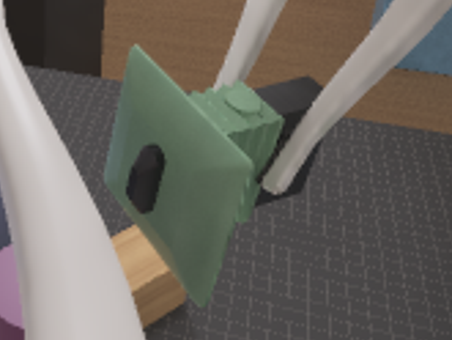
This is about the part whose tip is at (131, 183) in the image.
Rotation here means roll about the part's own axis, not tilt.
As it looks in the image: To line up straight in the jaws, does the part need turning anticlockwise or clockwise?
anticlockwise
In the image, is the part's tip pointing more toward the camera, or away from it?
toward
